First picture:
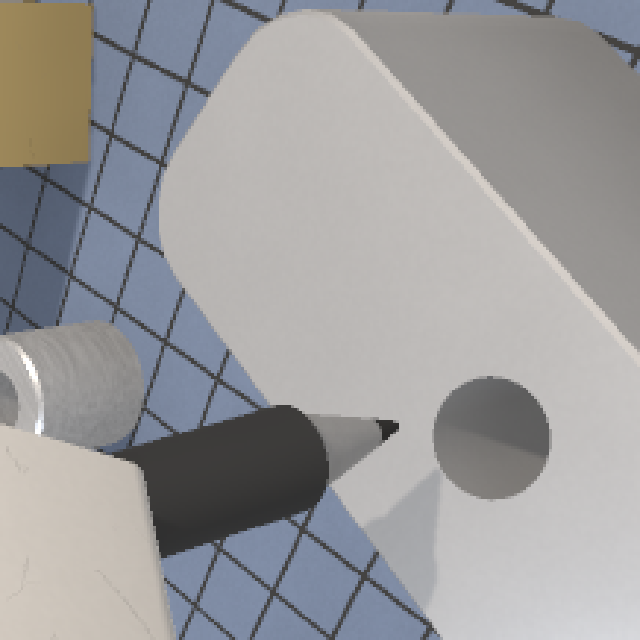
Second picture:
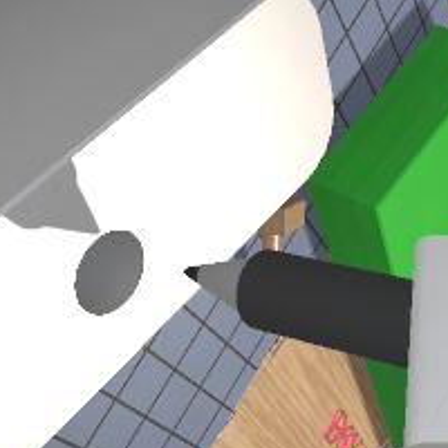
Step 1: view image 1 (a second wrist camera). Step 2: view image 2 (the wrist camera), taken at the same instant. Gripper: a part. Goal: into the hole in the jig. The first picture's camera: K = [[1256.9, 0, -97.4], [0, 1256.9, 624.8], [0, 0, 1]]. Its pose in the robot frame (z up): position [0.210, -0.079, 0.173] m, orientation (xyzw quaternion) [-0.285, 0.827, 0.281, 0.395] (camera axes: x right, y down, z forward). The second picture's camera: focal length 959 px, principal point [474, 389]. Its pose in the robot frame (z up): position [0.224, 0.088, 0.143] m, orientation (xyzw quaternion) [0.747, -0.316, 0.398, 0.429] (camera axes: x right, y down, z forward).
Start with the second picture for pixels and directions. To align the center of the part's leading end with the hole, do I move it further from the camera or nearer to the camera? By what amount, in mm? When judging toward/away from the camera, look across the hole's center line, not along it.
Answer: 1.4 mm nearer
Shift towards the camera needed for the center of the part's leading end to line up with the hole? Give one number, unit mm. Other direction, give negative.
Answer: +1.4
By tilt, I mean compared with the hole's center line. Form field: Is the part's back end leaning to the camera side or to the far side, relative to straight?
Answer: The back end leans 8° to the camera side.
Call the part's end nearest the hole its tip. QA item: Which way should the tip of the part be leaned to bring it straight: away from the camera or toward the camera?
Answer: The tip should be leaned 8° toward the camera.
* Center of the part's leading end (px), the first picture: [395, 425]
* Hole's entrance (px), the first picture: [489, 438]
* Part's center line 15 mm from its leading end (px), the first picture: [278, 462]
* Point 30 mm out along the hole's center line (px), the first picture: [302, 492]
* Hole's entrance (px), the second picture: [110, 272]
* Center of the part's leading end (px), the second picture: [186, 271]
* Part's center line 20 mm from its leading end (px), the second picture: [301, 298]
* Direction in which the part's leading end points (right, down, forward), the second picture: [-0.87, -0.23, 0.43]
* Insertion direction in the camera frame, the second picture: [-0.87, -0.39, 0.31]
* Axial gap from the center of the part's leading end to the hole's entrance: 10.2 mm
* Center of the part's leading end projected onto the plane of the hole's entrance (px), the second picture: [131, 245]
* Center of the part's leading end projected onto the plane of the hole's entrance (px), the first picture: [454, 410]
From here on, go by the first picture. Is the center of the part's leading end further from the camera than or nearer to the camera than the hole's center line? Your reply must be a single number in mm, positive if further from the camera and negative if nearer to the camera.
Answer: +3.1
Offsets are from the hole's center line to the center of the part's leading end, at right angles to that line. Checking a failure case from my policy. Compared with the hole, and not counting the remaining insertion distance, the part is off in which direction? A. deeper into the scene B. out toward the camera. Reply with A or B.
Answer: A
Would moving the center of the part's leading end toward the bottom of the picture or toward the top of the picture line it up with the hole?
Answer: Down
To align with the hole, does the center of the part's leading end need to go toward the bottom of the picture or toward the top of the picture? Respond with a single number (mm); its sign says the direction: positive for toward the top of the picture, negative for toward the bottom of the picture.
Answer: -3.8
